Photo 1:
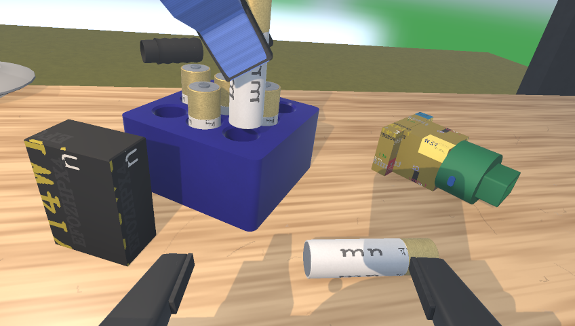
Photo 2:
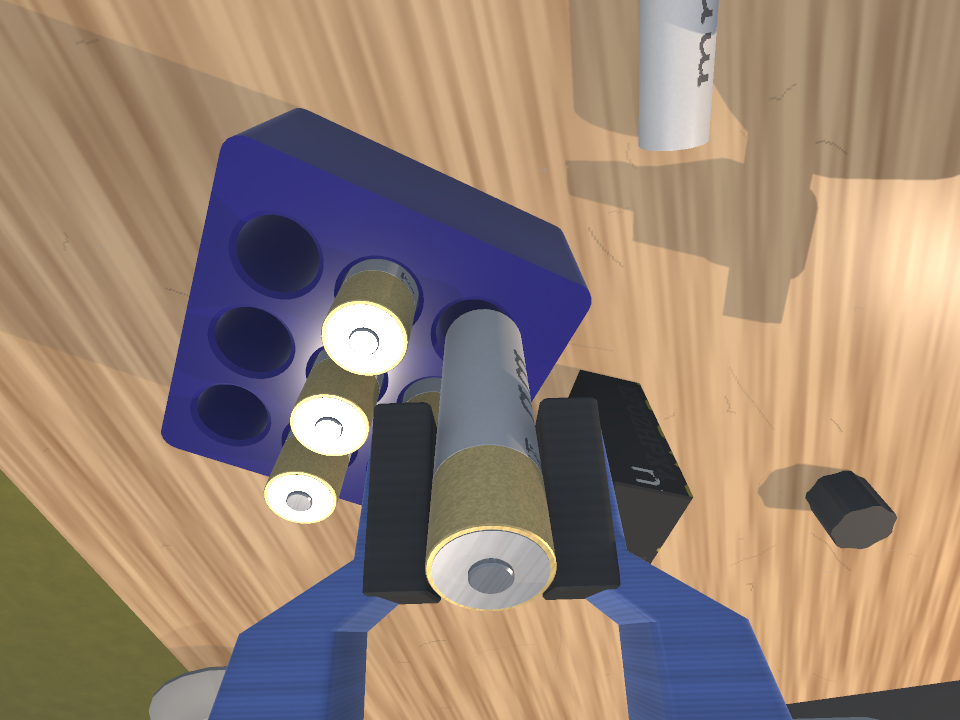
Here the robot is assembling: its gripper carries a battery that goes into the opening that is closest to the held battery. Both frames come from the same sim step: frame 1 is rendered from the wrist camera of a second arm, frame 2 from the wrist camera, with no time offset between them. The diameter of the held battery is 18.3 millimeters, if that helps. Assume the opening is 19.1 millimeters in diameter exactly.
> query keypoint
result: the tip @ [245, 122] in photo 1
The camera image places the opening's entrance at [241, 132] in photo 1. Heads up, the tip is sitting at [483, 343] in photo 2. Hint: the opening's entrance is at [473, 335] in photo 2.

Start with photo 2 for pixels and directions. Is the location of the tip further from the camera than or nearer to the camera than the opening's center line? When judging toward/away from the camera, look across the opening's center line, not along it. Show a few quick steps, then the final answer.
Photo 2: tip at [483, 343], opening at [473, 335]
Photo 1: tip at [245, 122], opening at [241, 132]
Let g be the gap along the axis, d the offset away from photo 2's camera, and s the offset to the right in photo 2
s ≈ 2.4 mm
In photo 2 it looks 1.7 mm out along the axis: 0.48 g + 0.88 d - 0.02 s = 1.7
In photo 1 it looks 5.8 mm out along the axis: 0.9 g + 0.04 d - 0.44 s = 5.8
Solving: g = 7.7 mm, d = -2.2 mm
Answer: nearer

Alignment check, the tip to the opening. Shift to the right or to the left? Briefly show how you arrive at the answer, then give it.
Tip at [483, 343], opening at [473, 335]
Gap along the axis ≈ 7.7 mm
Pushed straight in, it lands at [482, 327]
Its miss has a component of 9.4 px to the right
Scale that way ≈ 3.96 px/mm
Offset = 9.4 / 3.96 = 2.4 mm
Answer: left

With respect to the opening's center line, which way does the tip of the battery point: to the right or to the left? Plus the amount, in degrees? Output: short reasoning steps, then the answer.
Tip at [483, 343]
50 mm back along its center line: [488, 493]
If it were straight, that would be at [488, 493]
The difference has a component of 0.0 px to the right
At about 6.19 px/mm, that's 0.0 / 6.19 = 0.0 mm
Its back end leans asin(0.0 / 50) = 0° that way
Answer: 0°

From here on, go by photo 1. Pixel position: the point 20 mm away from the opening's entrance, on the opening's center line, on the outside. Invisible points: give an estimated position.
[243, 99]

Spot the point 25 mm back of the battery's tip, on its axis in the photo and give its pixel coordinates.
[248, 77]

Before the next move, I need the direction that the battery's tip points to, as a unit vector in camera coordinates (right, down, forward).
[-0.10, 0.86, 0.50]

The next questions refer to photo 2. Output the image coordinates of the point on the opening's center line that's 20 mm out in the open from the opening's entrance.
[473, 378]

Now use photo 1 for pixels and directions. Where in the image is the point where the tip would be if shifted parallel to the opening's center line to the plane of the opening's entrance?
[245, 135]
